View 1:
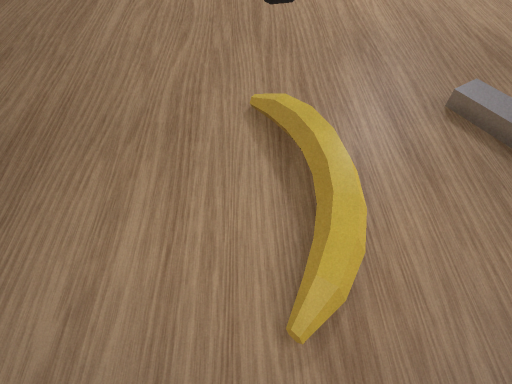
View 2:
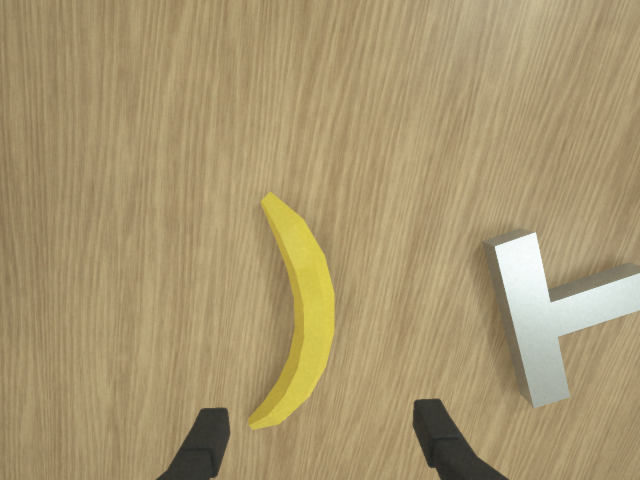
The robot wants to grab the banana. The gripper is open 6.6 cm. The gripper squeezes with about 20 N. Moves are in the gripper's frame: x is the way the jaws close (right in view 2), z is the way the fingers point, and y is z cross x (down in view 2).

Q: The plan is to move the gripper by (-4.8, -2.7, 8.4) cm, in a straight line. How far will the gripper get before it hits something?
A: About 9.5 cm

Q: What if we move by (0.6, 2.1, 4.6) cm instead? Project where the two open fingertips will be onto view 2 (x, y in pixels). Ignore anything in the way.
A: (267, 385) and (394, 380)

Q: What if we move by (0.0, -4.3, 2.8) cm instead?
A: (237, 281) and (395, 275)

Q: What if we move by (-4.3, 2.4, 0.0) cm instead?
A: (120, 479) and (297, 471)

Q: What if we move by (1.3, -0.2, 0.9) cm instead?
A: (268, 396) and (437, 389)

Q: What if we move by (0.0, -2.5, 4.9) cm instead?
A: (251, 300) and (383, 295)
